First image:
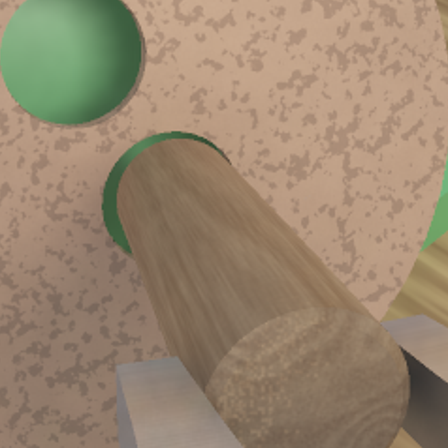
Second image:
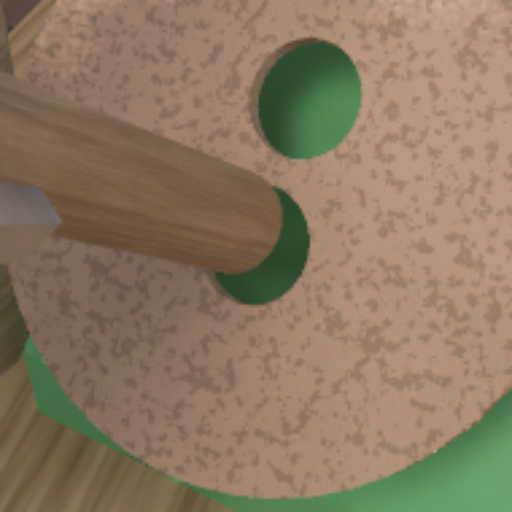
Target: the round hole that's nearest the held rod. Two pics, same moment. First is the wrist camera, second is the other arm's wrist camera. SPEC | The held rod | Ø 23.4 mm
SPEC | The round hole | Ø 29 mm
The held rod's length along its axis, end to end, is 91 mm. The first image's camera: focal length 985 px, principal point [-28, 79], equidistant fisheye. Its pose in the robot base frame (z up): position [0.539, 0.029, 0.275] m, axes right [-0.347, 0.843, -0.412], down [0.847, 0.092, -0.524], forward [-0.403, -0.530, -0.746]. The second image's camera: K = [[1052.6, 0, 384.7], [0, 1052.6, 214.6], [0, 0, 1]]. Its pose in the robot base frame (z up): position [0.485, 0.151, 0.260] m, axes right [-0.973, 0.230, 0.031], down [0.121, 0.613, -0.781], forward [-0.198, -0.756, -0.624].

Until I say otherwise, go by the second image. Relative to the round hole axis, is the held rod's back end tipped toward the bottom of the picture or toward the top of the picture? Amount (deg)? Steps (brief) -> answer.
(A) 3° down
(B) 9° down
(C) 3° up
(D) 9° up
Tip at [238, 222]
50 mm back along its center line: [98, 179]
If it were straight, that would be at [107, 196]
The difference has a component of 15.0 px toward the top of the picture
At about 5.53 px/mm, that's 15.0 / 5.53 = 2.7 mm
Its back end leans asin(2.7 / 50) = 3° that way, so its tip points toward the bottom of the picture
Answer: C
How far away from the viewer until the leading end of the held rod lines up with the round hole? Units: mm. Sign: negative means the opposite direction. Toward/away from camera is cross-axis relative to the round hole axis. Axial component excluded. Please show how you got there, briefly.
The second image: tip at [238, 222], round hole at [253, 243]
The first image: tip at [176, 196], round hole at [171, 201]
Let g be the gap along the axis, d the offset away from the second image's camera, and s the offset downward in the second image
s ≈ -4.2 mm
In the second image it looks 4.1 mm out along the axis: 0.46 g + 0.89 d + 0.02 s = 4.1
In the first image it looks 1.2 mm across the axis (right is positive): -1.0 d + 0.05 s = 1.2
Solving: g = 11.8 mm, d = -1.4 mm
Answer: 1.4
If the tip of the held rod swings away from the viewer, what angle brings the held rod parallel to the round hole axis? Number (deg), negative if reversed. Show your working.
If it were straight, the held rod would be seen about 28° from end-on
It's seen about 32° from end-on
Its back end leans 32 - 28 = 4° away from the viewer, so its tip points toward the viewer
Answer: 4
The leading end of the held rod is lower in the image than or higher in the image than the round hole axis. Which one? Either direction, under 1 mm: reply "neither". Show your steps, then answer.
Tip at [238, 222], round hole at [253, 243]
Gap along the axis ≈ 11.7 mm
Pushed straight in, it lands at [261, 227]
Its miss has a component of 18.0 px toward the top of the picture
Scale that way ≈ 4.26 px/mm
Offset = 18.0 / 4.26 = 4.2 mm
Answer: higher
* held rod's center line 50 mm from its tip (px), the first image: [231, 285]
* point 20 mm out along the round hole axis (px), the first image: [196, 228]
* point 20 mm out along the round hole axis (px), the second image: [211, 237]
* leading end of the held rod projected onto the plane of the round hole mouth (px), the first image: [163, 182]
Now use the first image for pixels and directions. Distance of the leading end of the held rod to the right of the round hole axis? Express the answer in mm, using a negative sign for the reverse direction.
-2.0
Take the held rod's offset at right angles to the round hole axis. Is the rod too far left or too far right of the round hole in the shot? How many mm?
Left, 2.0 mm
